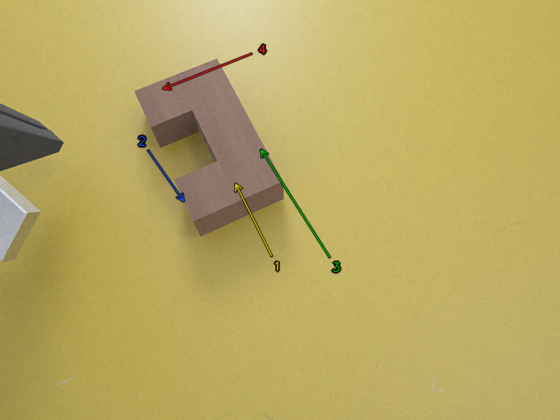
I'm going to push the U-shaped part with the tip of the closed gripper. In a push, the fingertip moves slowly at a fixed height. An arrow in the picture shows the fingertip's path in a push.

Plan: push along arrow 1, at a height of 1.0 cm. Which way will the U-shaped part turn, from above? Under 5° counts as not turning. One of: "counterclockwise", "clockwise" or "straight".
straight
